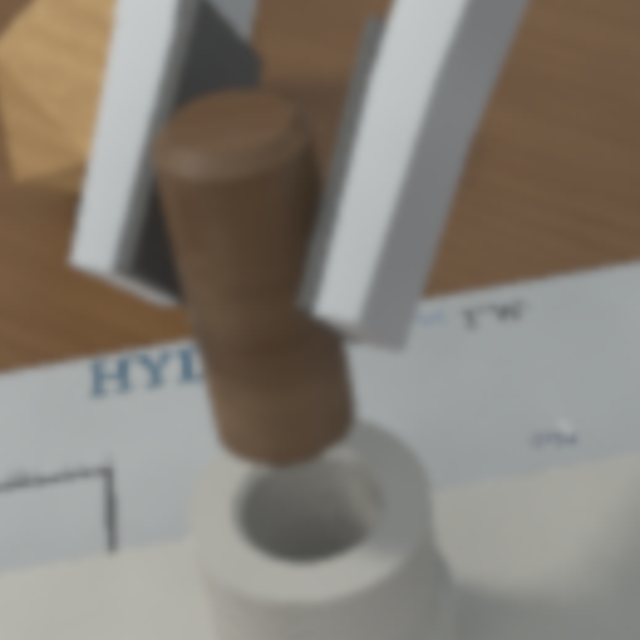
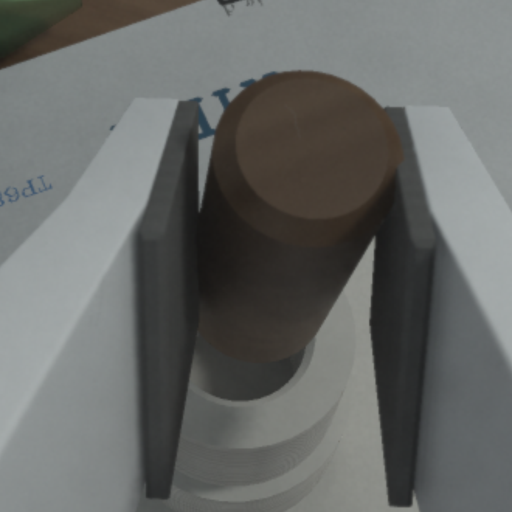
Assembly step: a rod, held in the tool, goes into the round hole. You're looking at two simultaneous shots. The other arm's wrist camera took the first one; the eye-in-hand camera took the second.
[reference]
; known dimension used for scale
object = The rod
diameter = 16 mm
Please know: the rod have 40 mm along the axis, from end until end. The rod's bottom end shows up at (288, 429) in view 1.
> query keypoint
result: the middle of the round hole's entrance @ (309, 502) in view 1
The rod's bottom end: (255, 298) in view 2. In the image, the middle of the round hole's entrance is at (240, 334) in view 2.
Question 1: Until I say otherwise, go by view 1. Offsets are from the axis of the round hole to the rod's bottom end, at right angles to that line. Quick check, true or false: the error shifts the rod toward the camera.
False
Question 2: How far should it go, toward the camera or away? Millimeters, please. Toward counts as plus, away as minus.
+0.7 mm
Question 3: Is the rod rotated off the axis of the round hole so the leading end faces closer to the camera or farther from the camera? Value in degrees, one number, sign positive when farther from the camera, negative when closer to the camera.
-6
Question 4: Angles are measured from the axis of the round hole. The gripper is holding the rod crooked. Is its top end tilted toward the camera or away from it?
away
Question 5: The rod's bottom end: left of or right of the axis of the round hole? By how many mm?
1.1 mm left
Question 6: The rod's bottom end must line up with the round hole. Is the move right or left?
right
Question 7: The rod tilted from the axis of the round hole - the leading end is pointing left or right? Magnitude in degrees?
1° right
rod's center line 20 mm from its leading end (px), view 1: (260, 285)
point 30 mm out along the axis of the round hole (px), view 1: (280, 311)
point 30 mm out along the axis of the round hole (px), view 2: (252, 225)
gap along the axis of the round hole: 11.9 mm
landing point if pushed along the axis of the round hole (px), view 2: (250, 335)
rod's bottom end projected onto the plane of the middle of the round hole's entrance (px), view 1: (300, 499)
